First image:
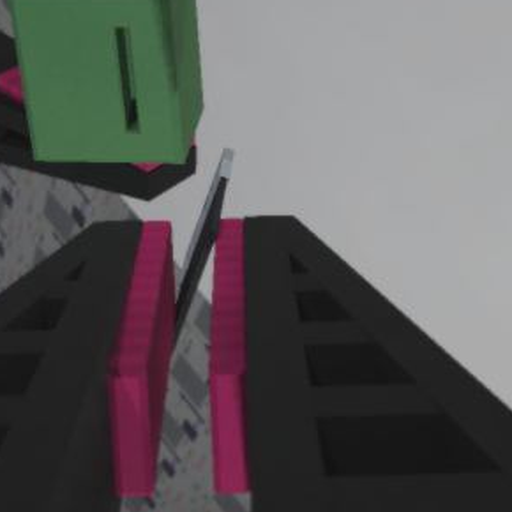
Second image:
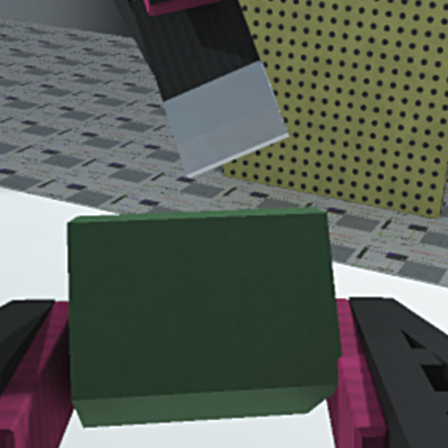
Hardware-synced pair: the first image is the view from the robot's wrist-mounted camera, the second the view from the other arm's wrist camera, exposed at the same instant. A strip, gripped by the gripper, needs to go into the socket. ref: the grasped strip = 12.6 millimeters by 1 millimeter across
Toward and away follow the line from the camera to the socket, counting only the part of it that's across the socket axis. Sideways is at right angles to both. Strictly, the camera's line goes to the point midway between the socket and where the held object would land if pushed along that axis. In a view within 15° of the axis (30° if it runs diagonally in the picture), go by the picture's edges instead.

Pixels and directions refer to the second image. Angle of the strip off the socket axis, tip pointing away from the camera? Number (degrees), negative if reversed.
-4
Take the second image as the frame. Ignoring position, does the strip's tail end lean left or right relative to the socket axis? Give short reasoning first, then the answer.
Tip at [237, 155]
20 mm back along its center line: [188, 15]
If it were straight, that would be at [225, 2]
The difference has a component of 37.4 px left
At about 8.26 px/mm, that's 37.4 / 8.26 = 4.5 mm
Its tail end leans asin(4.5 / 20) = 13° that way, so its tip points right
=> left
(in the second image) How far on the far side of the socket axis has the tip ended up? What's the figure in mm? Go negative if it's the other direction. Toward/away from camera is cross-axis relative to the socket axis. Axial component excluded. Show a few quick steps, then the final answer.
The second image: tip at [237, 155], socket at [189, 251]
The first image: tip at [210, 202], socket at [126, 81]
Let g be the gap along the axis, d the offset away from the second image's camera, and s the offset to the right in the second image
s ≈ 5.9 mm
In the second image it looks 10.7 mm out along the axis: 0.96 g - 0.29 d + 0.01 s = 10.7
In the first image it looks 13.6 mm across the axis (right is positive): 0.91 d + 0.41 s = 13.6
Solving: g = 14.8 mm, d = 12.3 mm
=> +12.3
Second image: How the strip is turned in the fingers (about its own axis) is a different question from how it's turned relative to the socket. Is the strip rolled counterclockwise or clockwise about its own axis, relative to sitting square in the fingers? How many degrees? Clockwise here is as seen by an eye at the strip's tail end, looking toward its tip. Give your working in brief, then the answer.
Across its tip, its midline runs from [187, 176] to [288, 134]
Square in the fingers, that would run from [184, 168] to [289, 143]
So it's rolled about 21° clockwise
=> clockwise, 21°
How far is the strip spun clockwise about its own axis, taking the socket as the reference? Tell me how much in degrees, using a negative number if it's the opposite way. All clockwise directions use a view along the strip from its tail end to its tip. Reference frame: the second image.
+21
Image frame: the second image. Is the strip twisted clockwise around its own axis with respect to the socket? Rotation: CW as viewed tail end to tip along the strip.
yes
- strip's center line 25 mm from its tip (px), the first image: [189, 297]
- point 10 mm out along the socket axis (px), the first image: [106, 120]
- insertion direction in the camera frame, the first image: [0.15, -0.50, 0.85]
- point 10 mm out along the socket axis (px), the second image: [182, 157]
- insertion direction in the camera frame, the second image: [0.08, 0.96, -0.28]
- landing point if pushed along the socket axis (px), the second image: [247, 278]
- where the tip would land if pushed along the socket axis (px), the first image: [229, 137]
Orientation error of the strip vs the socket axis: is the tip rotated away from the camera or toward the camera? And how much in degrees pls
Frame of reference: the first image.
away, 14°
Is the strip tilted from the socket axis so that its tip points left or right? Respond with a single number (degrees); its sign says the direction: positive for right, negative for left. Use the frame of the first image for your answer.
0
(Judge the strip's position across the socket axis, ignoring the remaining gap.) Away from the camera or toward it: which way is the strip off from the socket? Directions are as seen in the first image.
away
